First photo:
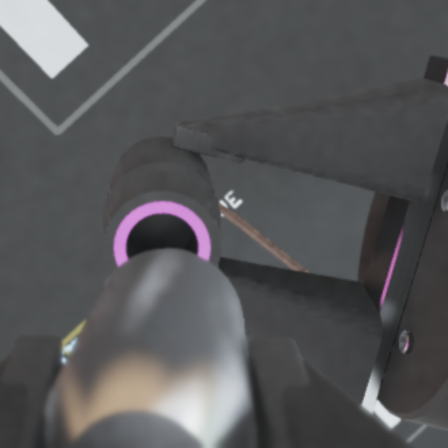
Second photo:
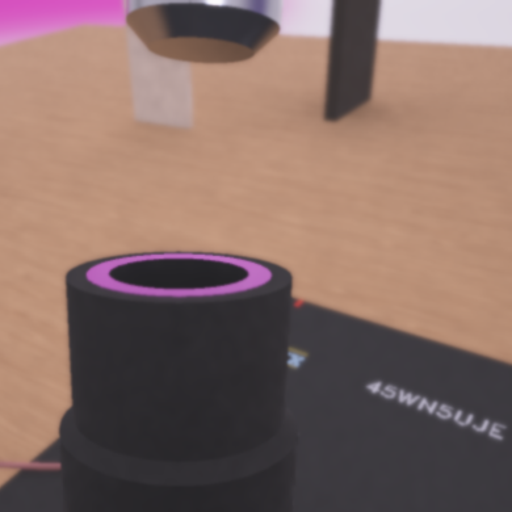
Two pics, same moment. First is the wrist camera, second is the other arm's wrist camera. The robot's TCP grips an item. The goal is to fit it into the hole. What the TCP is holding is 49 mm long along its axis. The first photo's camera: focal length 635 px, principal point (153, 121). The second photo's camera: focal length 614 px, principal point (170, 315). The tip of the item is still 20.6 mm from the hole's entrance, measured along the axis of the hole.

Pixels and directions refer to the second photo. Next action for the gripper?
Swing the item's rear end 3.9° to the left and 6.0° toward the viewer, pivoting on its tip. Shift the item 1.9 mm to the left and 1.5 mm away from the viewer. Then push it straight in.
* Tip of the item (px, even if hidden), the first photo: (174, 286)
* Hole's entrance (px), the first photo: (162, 248)
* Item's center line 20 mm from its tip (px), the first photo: (165, 340)
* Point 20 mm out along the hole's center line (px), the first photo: (163, 294)
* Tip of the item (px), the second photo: (200, 51)
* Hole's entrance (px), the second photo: (178, 272)
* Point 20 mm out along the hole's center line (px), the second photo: (179, 60)
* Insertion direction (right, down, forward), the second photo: [0.00, 0.96, 0.29]
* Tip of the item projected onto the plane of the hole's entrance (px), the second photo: (197, 275)
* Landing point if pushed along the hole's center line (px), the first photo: (171, 240)
